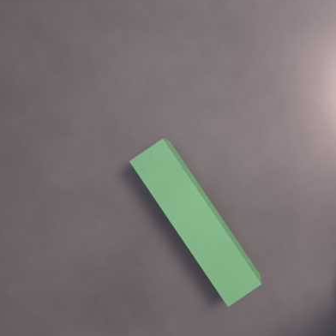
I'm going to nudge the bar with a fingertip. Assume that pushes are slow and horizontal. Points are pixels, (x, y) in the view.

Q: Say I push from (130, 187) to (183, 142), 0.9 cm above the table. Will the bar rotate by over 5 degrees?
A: Yes
